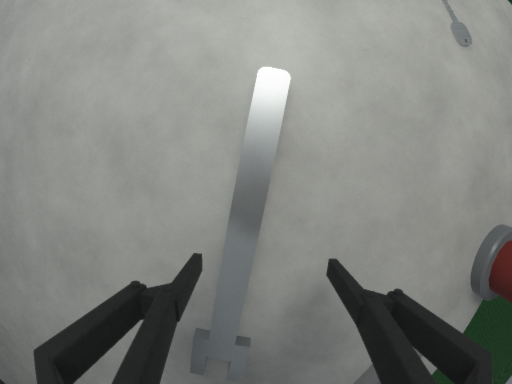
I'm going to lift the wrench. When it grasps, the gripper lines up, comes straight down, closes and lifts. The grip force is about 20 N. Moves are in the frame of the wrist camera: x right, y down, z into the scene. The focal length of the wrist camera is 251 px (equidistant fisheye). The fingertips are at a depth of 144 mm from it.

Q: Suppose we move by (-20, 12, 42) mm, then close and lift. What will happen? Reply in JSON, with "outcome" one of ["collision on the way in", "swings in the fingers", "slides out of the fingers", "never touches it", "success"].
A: {"outcome": "success"}
